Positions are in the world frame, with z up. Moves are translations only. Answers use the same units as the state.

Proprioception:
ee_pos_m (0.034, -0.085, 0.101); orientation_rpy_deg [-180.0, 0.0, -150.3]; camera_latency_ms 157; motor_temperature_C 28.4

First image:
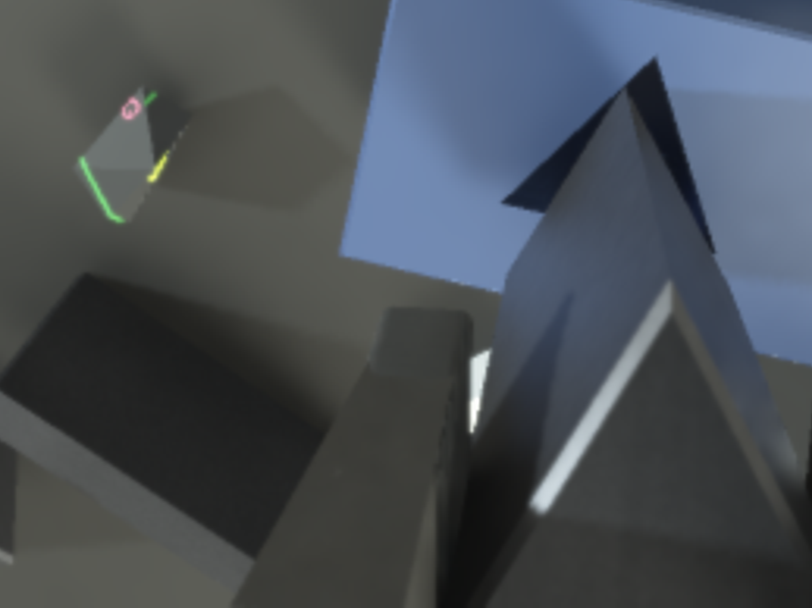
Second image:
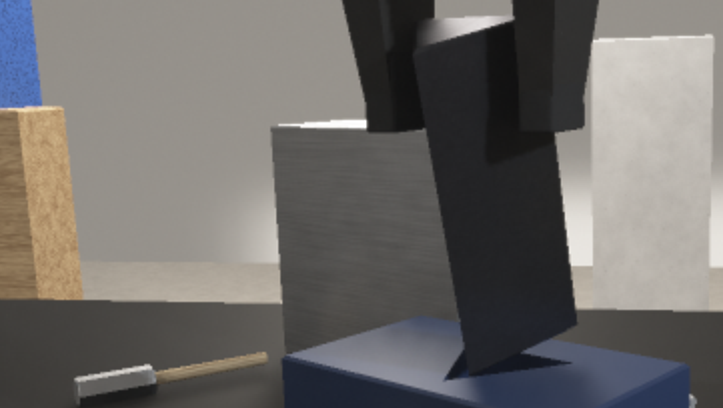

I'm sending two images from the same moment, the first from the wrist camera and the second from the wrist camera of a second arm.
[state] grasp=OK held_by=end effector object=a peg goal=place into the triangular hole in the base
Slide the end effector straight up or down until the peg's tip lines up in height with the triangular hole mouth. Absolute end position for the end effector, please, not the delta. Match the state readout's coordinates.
(0.034, -0.085, 0.096)
